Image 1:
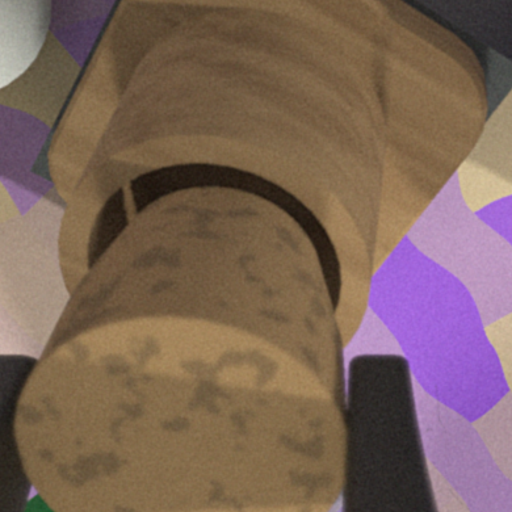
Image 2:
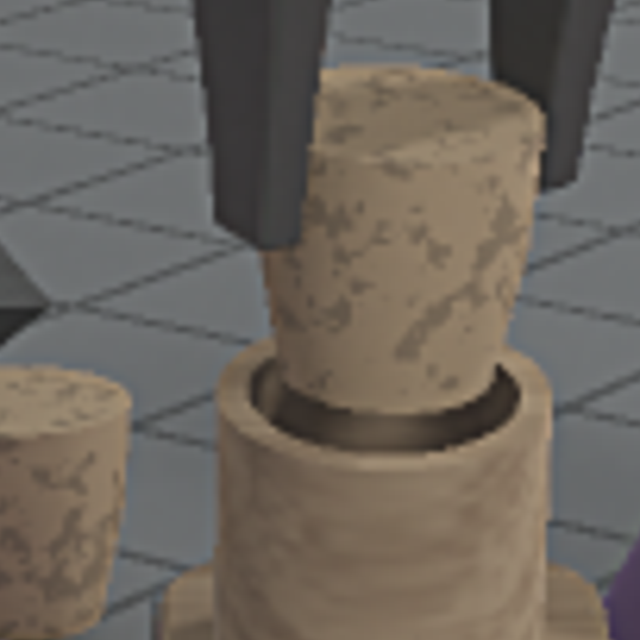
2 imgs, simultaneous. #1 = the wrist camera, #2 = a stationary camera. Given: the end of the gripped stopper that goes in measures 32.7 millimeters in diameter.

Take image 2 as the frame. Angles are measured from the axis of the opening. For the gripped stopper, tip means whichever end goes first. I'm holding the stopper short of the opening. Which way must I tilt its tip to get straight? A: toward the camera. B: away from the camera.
B
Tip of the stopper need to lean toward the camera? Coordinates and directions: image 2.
No
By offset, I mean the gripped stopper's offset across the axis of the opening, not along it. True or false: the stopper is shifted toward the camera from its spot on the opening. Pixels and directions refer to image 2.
False
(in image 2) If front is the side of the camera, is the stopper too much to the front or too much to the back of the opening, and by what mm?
Too much to the back, 1.6 mm.
